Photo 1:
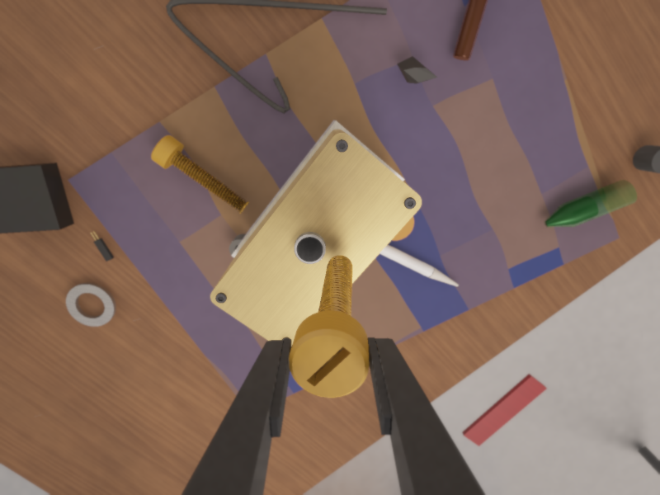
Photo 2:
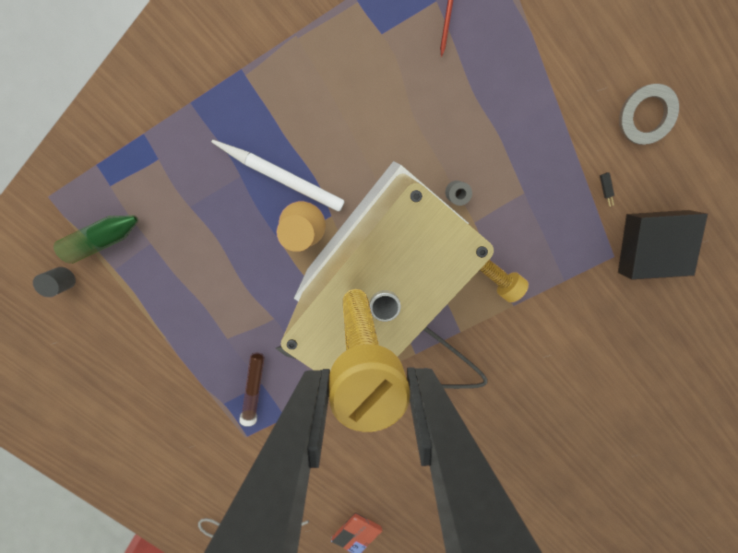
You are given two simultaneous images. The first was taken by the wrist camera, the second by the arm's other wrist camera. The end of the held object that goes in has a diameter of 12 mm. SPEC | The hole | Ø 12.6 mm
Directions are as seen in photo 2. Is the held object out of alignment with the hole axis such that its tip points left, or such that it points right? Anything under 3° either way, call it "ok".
Left

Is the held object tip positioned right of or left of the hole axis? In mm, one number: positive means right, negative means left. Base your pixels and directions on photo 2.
-13.9

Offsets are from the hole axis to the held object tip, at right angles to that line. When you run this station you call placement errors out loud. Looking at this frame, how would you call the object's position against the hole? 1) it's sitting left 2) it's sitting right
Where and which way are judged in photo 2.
1

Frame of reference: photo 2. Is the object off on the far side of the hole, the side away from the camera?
No

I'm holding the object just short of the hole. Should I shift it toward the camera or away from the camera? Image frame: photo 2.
I should shift it away from the camera.
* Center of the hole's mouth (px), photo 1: [309, 249]
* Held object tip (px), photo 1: [340, 266]
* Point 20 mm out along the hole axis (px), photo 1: [308, 264]
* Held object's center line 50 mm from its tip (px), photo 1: [333, 321]
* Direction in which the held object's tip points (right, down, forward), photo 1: [0.07, -0.33, 0.94]
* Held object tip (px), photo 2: [355, 300]
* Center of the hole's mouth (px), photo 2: [385, 307]
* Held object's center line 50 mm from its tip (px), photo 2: [363, 354]
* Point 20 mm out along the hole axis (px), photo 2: [387, 326]
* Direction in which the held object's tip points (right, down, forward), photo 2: [-0.09, -0.31, 0.95]
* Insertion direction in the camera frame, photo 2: [-0.01, -0.32, 0.95]
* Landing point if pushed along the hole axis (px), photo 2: [355, 295]
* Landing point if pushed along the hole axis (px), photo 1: [339, 261]
